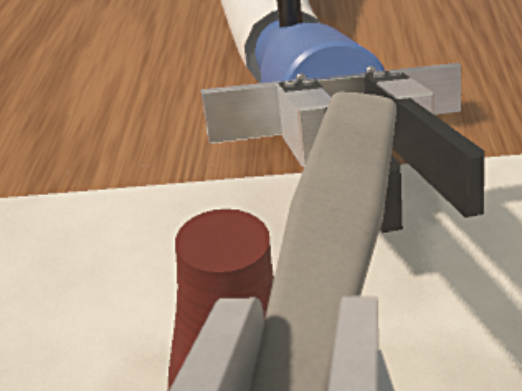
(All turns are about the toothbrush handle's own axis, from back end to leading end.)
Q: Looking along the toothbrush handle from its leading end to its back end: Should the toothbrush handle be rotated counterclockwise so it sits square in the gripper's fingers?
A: no
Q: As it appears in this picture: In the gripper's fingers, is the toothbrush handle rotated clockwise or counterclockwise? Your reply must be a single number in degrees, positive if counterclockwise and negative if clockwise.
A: -7
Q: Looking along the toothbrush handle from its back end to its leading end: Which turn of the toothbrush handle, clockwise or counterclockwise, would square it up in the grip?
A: counterclockwise
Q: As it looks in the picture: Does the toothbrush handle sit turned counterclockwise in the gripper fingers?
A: no
